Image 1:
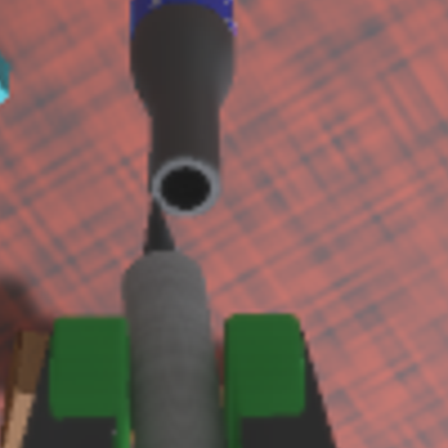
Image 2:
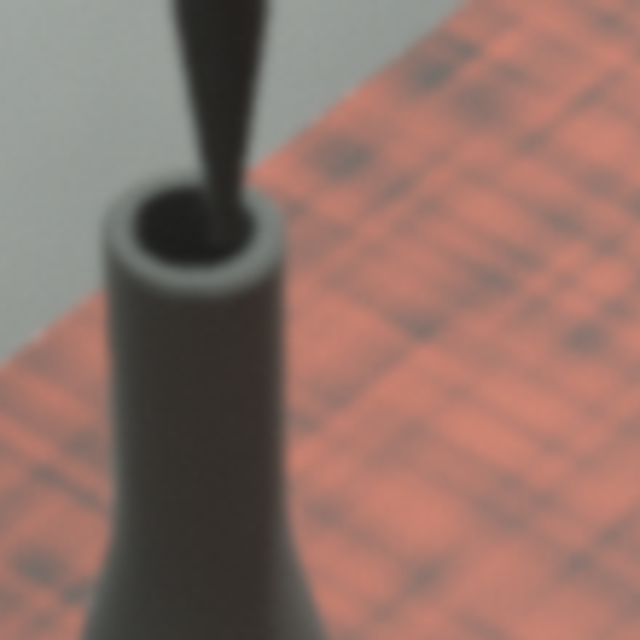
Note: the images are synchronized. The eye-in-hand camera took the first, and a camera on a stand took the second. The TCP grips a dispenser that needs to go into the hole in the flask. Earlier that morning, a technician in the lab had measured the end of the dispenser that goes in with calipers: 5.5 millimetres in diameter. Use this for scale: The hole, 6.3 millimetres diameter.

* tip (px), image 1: (154, 202)
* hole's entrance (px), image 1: (185, 188)
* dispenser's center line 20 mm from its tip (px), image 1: (164, 297)
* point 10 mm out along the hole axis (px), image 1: (186, 232)
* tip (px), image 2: (225, 239)
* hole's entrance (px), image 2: (193, 227)
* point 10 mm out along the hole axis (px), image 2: (189, 65)
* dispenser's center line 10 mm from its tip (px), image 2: (221, 67)
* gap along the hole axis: 2.3 mm
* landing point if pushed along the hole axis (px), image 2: (225, 276)
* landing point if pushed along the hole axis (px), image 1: (155, 193)
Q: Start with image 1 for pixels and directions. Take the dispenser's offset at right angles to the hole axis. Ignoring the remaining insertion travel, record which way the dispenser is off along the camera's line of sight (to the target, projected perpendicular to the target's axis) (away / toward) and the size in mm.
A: Away, 0.6 mm
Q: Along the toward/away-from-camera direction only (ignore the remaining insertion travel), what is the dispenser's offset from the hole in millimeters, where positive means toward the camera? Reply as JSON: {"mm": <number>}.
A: {"mm": -0.6}
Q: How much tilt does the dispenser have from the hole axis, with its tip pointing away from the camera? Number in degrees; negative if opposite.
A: -1
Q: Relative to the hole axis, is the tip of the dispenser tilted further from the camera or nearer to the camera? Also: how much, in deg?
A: 1° nearer
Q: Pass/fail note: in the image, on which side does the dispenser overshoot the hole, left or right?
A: Left
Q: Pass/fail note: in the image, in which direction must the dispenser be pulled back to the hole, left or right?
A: Right
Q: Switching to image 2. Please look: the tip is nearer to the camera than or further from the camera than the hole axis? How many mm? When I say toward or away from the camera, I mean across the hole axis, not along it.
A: 3.5 mm nearer
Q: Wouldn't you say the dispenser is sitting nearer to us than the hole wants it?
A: Yes
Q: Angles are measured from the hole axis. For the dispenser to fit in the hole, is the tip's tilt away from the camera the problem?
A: No
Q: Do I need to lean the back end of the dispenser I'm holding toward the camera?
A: Yes.
